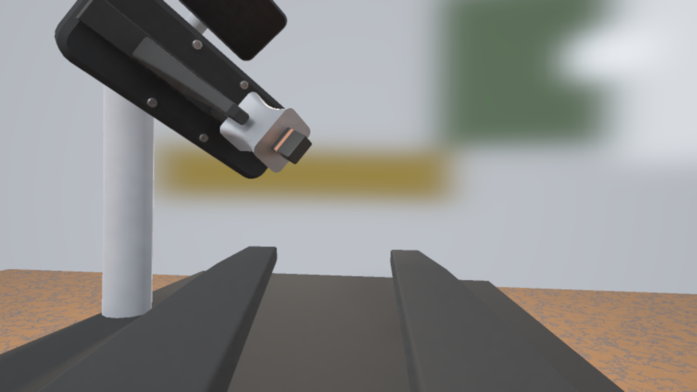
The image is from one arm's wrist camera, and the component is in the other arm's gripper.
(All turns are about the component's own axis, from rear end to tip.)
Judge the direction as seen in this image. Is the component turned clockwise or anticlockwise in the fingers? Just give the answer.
clockwise
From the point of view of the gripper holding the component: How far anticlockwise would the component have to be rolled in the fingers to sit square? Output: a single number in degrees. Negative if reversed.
-5
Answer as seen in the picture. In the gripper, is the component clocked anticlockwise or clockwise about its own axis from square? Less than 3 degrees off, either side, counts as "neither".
clockwise
